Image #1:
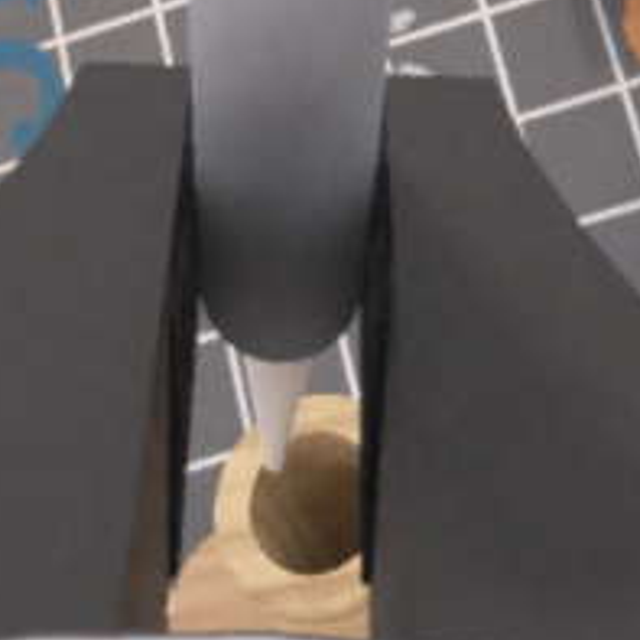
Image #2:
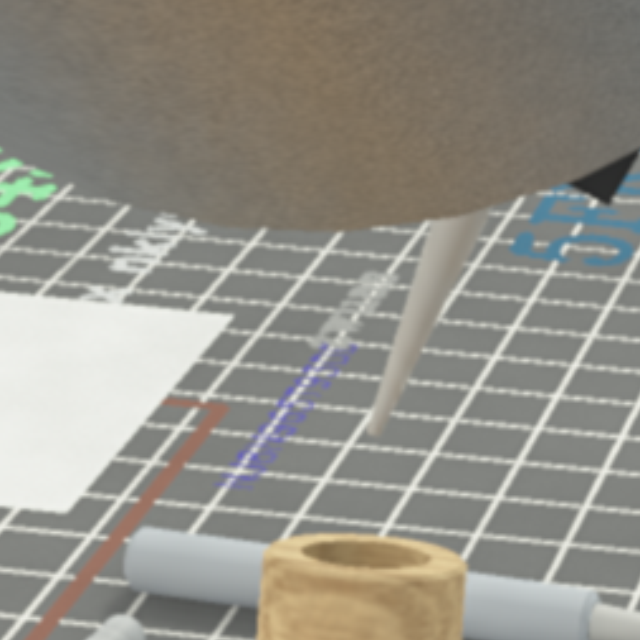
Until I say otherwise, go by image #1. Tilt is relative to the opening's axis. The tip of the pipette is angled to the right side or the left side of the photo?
It is angled to the left side.
